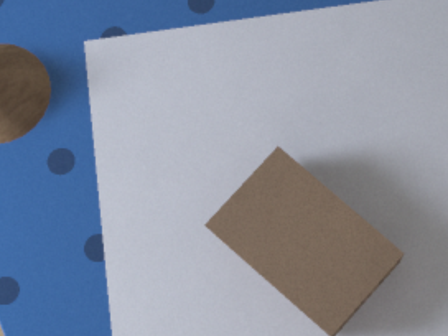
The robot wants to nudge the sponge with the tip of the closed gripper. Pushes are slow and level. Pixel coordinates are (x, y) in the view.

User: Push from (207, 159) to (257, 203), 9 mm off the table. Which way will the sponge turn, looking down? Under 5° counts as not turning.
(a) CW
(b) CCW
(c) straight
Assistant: c
